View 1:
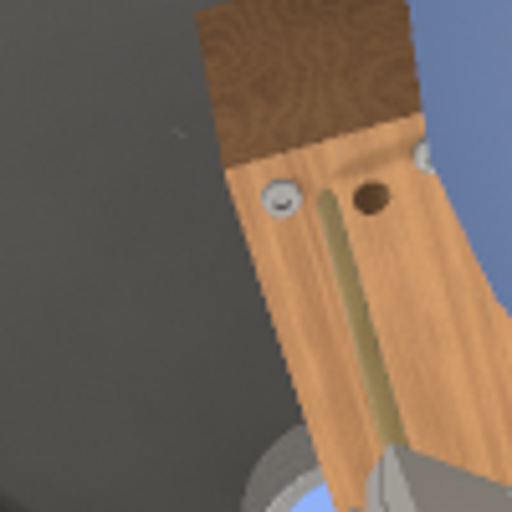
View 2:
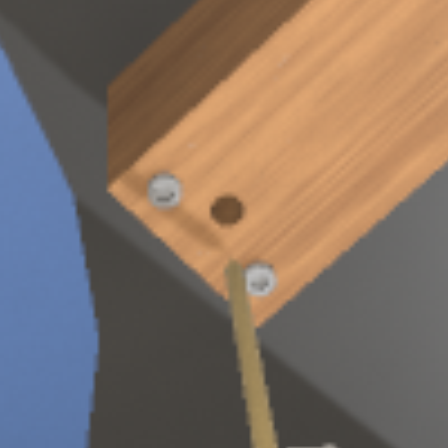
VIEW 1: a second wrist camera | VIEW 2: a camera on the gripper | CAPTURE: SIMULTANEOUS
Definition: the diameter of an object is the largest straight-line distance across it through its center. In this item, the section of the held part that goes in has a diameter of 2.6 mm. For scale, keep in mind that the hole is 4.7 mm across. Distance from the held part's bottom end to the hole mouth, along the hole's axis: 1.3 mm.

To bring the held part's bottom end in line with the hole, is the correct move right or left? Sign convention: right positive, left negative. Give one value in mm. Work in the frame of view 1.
5
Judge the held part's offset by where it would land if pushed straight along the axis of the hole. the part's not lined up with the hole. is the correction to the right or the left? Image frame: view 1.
to the right
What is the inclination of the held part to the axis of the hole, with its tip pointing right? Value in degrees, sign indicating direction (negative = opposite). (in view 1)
0
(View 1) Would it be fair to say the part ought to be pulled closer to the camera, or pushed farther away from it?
pushed
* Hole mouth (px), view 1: (371, 197)
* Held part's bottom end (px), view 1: (322, 186)
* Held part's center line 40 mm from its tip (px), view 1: (380, 394)
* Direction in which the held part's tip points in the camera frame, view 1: [-0.11, -0.44, 0.89]
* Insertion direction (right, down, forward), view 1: [-0.11, -0.44, 0.89]
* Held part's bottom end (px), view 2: (232, 259)
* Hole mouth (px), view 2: (227, 210)
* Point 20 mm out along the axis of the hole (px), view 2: (239, 273)
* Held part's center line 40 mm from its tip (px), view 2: (258, 408)
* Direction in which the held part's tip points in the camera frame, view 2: [-0.02, -0.32, 0.95]
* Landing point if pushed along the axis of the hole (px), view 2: (231, 255)
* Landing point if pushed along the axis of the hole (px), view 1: (321, 181)
